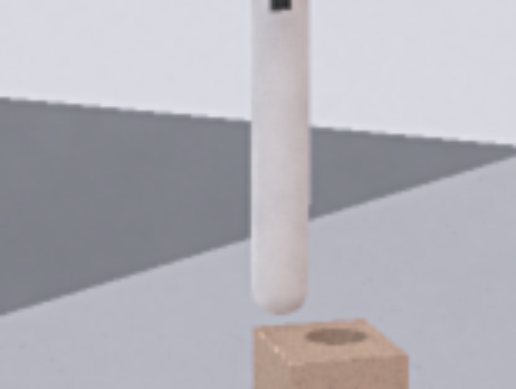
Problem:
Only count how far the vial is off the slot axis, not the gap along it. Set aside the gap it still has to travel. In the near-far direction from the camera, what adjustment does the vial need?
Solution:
Move it nearer the camera.
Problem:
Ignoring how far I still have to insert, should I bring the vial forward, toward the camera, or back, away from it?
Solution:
I should bring it forward.
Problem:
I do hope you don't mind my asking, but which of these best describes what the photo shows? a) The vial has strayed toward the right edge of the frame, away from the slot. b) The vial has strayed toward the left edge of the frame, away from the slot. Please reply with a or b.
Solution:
b
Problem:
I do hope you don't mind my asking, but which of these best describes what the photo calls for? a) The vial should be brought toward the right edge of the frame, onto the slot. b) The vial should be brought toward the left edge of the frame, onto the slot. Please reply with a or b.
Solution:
a
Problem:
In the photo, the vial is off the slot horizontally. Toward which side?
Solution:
The left side
